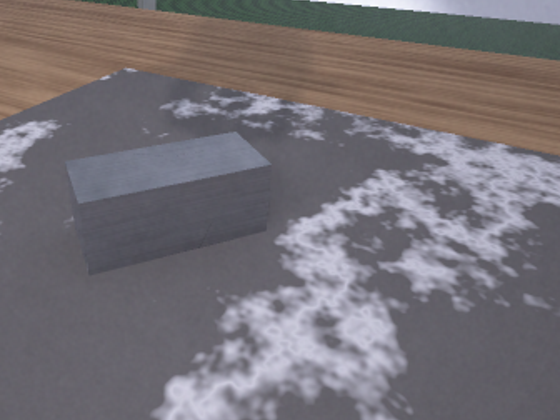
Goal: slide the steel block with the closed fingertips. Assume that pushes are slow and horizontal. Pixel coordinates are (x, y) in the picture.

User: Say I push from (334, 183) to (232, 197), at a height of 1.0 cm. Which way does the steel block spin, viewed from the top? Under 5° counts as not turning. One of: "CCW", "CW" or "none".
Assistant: none
